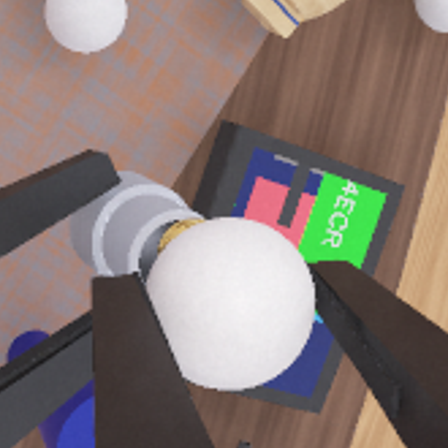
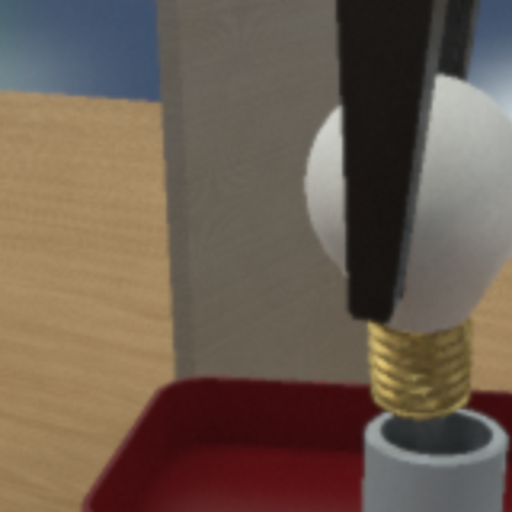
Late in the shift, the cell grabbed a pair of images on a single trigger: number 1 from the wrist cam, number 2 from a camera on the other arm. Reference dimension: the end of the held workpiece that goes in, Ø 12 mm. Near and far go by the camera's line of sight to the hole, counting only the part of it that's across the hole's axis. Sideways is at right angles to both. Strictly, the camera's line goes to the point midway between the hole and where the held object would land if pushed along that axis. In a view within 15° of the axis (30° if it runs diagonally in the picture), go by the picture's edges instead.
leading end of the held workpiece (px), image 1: [191, 252]
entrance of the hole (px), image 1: [175, 259]
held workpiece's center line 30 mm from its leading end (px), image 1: [235, 311]
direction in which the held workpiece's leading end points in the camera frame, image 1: [-0.04, -0.20, 0.98]
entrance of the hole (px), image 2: [436, 432]
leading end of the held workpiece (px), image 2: [420, 393]
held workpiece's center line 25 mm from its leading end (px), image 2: [420, 200]
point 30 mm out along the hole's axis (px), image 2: [447, 180]
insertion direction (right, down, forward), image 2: [0.03, 0.91, 0.41]
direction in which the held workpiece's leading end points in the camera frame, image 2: [0.10, 0.80, 0.59]
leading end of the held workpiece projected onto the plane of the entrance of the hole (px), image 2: [419, 426]
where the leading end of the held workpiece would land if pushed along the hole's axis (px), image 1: [180, 245]

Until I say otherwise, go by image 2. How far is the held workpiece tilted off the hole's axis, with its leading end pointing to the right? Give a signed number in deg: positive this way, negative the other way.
2

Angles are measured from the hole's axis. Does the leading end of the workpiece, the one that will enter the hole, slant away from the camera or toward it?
away

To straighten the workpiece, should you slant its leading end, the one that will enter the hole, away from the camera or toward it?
toward

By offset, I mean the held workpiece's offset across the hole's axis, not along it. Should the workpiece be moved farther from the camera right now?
No

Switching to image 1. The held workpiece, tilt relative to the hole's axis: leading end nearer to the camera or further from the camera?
further

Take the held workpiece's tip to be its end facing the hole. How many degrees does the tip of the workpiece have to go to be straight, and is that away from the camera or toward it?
10°, toward the camera

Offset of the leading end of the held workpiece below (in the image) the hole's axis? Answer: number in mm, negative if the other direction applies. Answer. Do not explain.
-2.3
